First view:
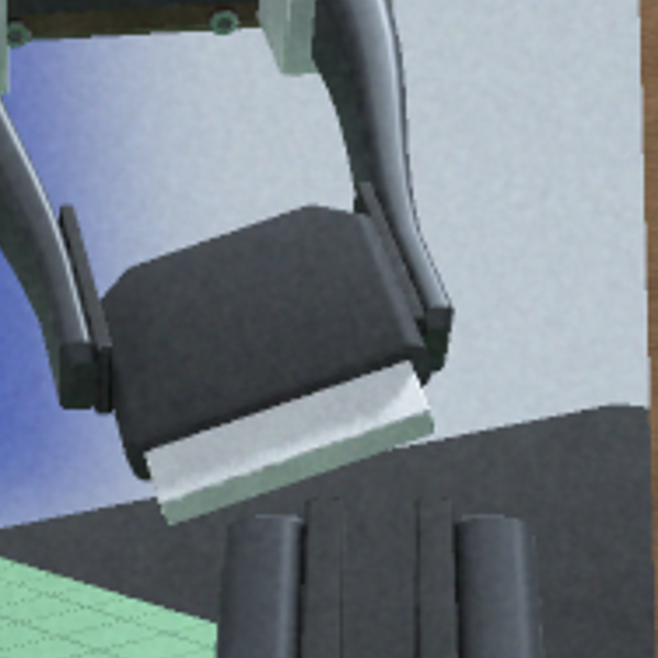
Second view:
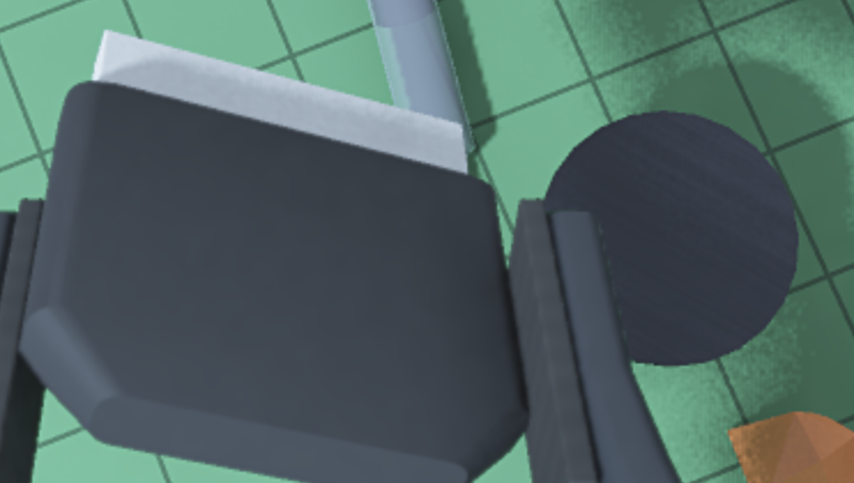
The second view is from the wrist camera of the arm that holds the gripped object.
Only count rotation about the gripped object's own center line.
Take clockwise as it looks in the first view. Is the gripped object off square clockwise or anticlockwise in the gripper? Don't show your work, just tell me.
Anticlockwise
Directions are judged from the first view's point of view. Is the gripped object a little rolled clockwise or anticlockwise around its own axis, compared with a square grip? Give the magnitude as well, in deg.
18° anticlockwise
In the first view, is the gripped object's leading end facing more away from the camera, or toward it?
Toward
